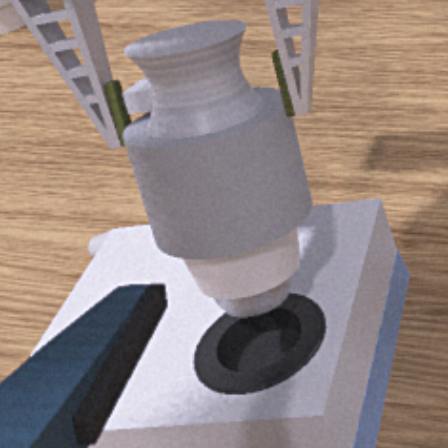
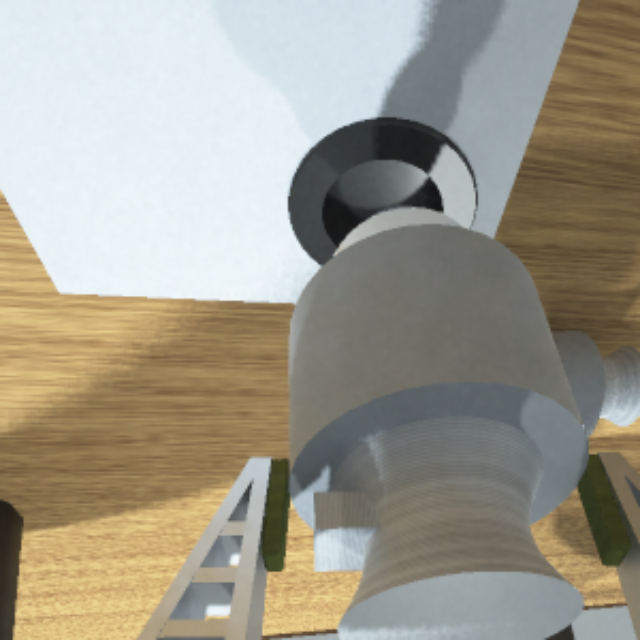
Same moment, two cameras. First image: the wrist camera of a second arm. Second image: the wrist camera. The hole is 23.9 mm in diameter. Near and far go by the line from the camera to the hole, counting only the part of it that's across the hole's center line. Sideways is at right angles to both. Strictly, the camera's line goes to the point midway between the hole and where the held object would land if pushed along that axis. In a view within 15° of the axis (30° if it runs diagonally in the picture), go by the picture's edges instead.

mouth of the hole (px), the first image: (259, 338)
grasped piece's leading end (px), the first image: (256, 298)
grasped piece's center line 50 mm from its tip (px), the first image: (209, 125)
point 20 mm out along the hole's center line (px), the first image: (234, 283)
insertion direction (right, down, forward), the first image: [0.21, 0.83, 0.52]
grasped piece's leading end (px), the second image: (399, 251)
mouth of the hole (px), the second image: (382, 216)
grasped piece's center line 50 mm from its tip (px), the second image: (434, 470)
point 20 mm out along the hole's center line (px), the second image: (385, 296)
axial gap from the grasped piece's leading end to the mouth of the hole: 11.8 mm
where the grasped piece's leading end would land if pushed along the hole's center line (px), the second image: (396, 204)
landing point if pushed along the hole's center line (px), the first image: (270, 330)
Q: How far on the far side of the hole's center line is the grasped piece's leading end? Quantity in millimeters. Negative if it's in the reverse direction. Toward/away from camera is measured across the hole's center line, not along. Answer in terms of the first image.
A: 1.1
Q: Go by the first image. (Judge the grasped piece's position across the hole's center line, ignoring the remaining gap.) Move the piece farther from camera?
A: No
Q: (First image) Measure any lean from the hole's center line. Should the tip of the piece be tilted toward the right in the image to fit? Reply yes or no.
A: yes
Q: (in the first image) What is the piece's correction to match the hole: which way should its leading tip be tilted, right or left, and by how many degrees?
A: Right, 7.0 degrees
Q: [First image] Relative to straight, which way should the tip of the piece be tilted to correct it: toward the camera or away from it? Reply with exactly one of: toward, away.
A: away
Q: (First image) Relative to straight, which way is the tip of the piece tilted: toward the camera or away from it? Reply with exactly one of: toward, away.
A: toward
